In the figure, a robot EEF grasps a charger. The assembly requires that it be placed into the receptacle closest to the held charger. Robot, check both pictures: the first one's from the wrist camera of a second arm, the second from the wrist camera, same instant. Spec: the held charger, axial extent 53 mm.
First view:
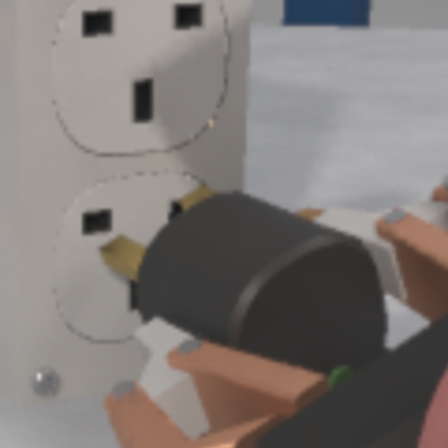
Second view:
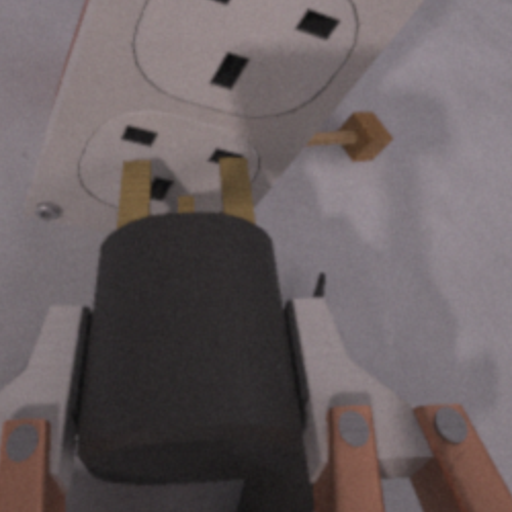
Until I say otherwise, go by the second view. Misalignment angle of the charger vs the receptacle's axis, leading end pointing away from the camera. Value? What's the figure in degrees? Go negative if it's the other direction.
-3

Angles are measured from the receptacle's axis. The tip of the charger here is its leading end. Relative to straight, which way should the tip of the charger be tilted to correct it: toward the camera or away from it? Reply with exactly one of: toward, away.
away

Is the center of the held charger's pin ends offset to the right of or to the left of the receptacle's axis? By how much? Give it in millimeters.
right, 4.0 mm

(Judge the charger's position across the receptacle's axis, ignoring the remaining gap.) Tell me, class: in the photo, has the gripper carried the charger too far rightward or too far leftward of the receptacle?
It has carried it too far rightward.

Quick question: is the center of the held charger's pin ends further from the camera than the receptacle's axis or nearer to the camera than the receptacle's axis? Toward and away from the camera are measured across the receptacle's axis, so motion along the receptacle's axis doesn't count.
further

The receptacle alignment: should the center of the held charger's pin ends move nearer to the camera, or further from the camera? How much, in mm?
nearer, 1.8 mm

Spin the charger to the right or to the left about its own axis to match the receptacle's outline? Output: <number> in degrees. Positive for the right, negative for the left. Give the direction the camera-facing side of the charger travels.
23

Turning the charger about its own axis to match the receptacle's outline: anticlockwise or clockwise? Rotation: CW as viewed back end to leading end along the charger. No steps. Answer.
clockwise
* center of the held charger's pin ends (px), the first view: (164, 259)
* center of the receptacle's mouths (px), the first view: (140, 257)
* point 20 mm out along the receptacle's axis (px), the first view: (188, 279)
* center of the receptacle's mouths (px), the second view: (169, 171)
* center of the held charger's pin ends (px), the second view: (185, 186)
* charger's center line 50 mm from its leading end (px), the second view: (190, 439)
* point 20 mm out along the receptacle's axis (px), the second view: (168, 246)
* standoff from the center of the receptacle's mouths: 3.1 mm
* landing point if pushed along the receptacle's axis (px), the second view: (185, 176)
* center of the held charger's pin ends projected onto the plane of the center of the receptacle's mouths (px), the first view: (157, 256)

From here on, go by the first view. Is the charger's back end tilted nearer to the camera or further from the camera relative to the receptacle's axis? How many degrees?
further, 3 degrees

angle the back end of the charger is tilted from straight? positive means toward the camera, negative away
-3°
